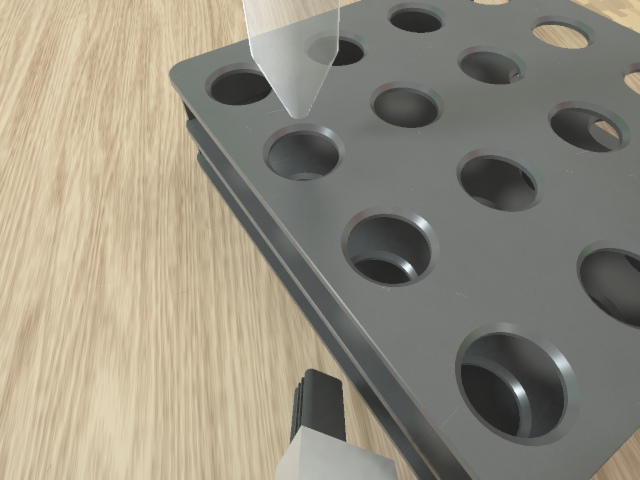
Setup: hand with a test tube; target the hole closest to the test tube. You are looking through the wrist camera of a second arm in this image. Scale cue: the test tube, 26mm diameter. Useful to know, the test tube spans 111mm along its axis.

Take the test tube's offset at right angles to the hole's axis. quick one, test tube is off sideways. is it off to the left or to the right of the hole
to the left
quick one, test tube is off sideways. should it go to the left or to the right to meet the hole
to the right
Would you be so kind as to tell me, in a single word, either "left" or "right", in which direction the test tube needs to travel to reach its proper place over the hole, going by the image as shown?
right
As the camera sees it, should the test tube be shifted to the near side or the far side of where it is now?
the near side
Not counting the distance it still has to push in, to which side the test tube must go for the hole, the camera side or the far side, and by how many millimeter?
To the camera side, 3 mm.
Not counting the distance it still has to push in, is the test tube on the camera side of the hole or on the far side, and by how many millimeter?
On the far side, 3 mm.
